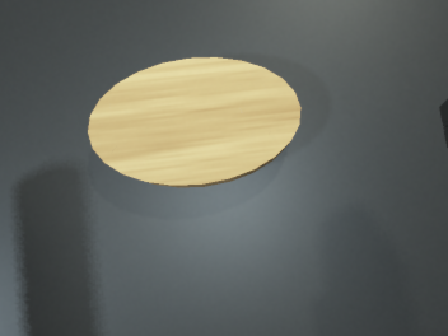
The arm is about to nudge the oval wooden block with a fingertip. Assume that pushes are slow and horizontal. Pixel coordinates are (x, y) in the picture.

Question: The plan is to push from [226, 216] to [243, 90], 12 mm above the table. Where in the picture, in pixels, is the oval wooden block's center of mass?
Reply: [197, 124]

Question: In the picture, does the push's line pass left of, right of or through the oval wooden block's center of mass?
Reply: Right of it

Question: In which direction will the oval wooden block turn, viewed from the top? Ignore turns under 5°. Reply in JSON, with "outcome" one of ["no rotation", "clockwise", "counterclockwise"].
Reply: {"outcome": "counterclockwise"}
